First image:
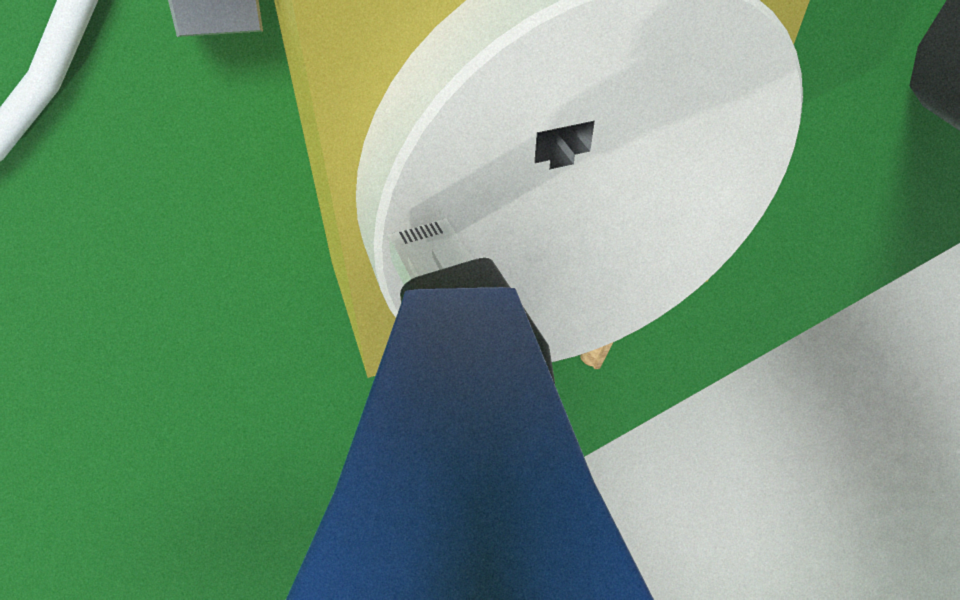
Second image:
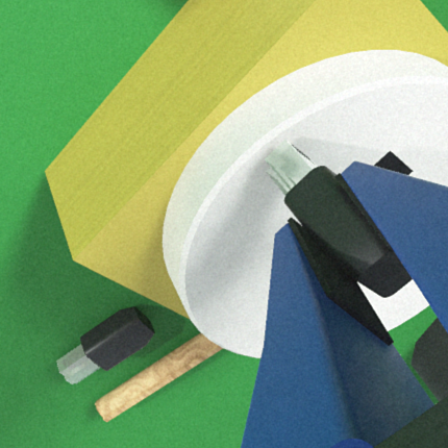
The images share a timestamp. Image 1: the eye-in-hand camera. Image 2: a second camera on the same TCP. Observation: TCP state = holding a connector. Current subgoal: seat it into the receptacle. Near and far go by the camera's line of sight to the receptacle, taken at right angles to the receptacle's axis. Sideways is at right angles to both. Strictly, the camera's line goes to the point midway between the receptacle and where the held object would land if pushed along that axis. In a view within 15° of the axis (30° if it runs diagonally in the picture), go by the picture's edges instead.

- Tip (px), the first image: [418, 238]
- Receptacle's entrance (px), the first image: [564, 142]
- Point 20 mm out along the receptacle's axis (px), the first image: [614, 205]
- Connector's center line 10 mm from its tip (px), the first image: [437, 272]
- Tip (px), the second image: [287, 158]
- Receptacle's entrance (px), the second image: [391, 170]
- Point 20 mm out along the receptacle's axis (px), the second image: [437, 215]
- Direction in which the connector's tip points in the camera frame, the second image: [-0.24, -0.65, 0.72]
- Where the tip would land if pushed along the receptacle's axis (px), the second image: [284, 154]
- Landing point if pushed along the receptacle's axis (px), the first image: [414, 231]
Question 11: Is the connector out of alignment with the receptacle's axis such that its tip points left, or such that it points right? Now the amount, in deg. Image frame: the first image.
Left, 3 degrees
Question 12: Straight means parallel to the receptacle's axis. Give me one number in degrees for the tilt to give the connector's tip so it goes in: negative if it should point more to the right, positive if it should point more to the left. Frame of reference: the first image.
-3°
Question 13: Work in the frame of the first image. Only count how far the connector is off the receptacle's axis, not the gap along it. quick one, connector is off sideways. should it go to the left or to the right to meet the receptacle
to the right
